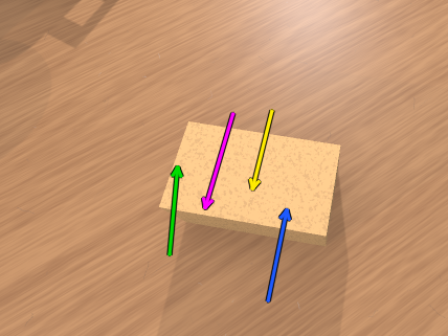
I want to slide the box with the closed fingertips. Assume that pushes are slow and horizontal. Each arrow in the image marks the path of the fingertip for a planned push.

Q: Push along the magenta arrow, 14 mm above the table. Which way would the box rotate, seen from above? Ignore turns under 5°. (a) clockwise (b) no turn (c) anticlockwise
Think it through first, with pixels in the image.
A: The push goes from (233, 113) to (205, 207).
In the image, it goes mostly down.
The center of mass is at (259, 185). Projected to the push's height, it's at (261, 189).
The push's line passes left of the center of mass.
Pushing down, left of the center of mass, turns it counterclockwise.
Answer: c
